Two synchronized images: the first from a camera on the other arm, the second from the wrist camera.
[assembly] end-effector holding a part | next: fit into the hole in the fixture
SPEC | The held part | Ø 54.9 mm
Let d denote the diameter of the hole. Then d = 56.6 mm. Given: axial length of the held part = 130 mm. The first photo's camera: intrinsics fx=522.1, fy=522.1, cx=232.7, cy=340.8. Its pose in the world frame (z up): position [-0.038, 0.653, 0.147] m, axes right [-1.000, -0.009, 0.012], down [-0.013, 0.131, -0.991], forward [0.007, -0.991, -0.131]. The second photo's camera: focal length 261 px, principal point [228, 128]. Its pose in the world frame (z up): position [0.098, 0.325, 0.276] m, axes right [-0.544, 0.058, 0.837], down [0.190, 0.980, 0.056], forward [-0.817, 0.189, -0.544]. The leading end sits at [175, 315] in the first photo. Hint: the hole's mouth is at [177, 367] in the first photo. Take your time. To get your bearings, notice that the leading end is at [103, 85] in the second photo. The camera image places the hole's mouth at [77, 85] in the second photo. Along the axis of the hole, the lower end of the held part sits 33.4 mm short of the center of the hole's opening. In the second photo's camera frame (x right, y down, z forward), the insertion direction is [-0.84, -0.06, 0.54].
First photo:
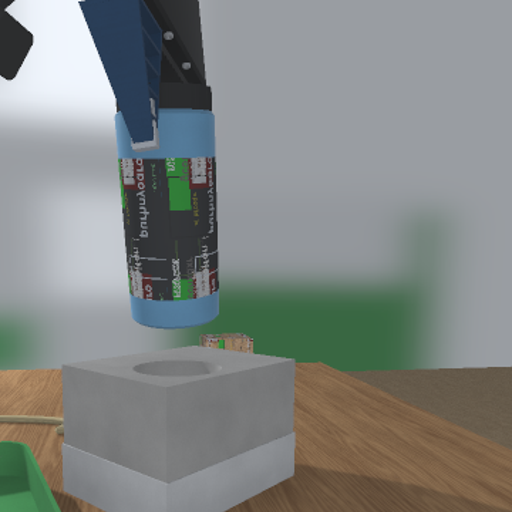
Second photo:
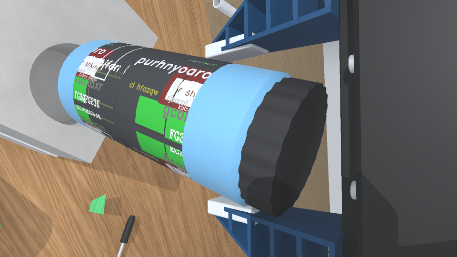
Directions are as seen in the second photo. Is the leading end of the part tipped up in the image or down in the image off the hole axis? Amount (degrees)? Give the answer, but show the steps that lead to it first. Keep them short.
Leading end at [103, 85]
50 mm back along its center line: [158, 103]
If it were straight, that would be at [159, 82]
The difference has a component of 21.4 px down in the image
At about 1.92 px/mm, that's 21.4 / 1.92 = 11.1 mm
Its rear end leans asin(11.1 / 50) = 13° that way, so its leading end points up in the image
So: Up, 13°
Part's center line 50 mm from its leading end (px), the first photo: [171, 235]
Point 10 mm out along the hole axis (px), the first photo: [177, 352]
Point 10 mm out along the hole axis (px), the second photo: [85, 84]
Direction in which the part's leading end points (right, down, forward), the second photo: [-0.82, -0.28, 0.51]
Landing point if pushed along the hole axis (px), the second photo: [76, 86]
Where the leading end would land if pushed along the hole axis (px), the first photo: [176, 367]
